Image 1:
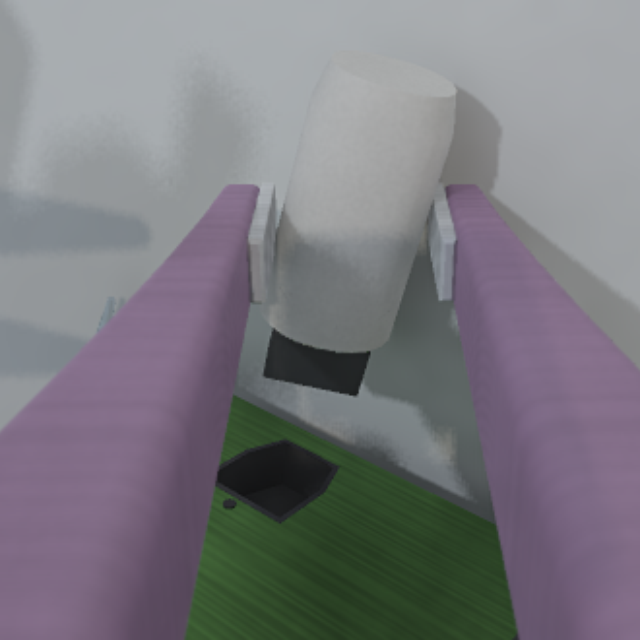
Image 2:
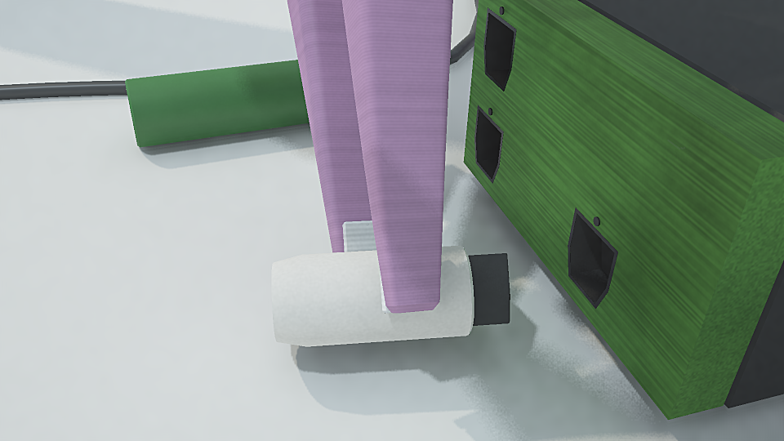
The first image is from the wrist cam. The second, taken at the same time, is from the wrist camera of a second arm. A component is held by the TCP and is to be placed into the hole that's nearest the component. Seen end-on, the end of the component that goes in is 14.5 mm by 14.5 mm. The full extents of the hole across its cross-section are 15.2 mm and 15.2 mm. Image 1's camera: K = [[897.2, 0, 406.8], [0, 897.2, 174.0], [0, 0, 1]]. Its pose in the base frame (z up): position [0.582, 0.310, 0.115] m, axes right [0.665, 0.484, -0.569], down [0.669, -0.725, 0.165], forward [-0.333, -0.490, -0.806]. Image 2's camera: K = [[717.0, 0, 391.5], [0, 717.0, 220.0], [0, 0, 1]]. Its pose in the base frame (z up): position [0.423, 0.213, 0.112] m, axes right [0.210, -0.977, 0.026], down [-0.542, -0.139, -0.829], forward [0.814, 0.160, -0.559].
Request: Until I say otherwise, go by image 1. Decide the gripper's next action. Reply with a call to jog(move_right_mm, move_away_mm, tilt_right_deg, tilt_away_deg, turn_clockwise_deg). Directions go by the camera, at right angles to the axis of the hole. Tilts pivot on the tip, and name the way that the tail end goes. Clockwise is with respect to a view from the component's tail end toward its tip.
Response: jog(-4.4, -2.4, -10, 6, 38)
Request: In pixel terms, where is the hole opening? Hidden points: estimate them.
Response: (277, 475)
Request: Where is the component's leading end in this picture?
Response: (312, 360)
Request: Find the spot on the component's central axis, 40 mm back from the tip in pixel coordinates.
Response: (379, 126)
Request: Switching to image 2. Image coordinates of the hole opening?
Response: (588, 261)
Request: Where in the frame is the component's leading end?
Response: (501, 287)
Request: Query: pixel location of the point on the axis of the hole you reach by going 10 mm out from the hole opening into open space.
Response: (547, 268)
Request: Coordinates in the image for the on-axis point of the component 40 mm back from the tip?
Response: (314, 299)
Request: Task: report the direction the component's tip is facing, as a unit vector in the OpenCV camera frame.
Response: [1.00, -0.05, 0.08]
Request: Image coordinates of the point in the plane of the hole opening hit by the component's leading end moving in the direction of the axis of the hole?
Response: (580, 273)
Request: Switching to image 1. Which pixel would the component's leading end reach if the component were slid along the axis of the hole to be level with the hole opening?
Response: (304, 467)
